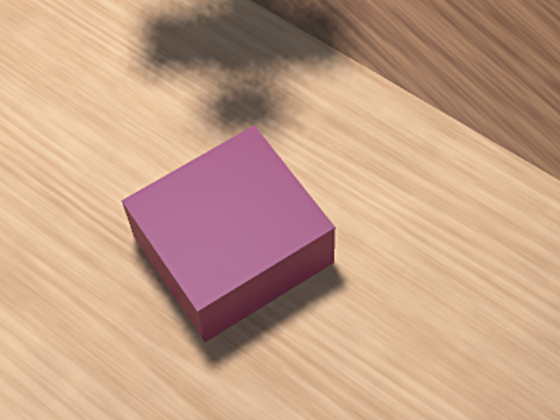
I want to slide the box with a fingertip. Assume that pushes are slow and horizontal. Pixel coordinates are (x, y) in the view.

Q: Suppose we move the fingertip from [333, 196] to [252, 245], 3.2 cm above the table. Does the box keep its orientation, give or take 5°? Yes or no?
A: No
